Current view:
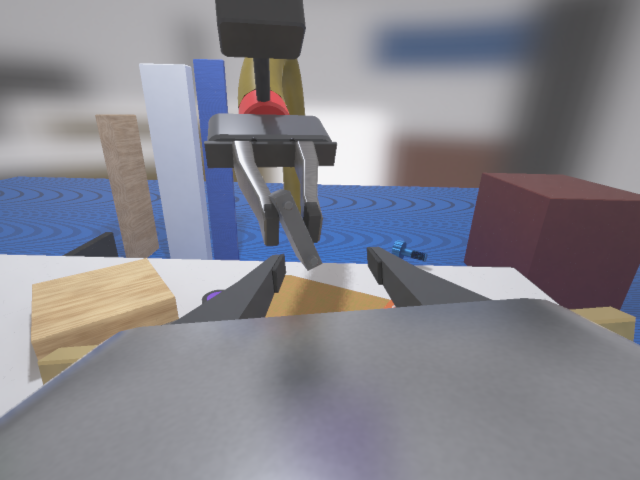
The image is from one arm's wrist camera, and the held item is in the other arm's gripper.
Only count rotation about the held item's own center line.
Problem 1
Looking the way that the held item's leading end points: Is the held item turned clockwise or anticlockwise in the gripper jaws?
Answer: Clockwise
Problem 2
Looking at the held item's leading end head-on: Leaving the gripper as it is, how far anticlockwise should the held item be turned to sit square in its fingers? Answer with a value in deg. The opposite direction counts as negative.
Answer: -22
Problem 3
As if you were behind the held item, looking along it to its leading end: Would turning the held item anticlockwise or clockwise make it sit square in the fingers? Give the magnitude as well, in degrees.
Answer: Anticlockwise, 22 degrees
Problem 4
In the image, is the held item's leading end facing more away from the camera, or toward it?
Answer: Toward
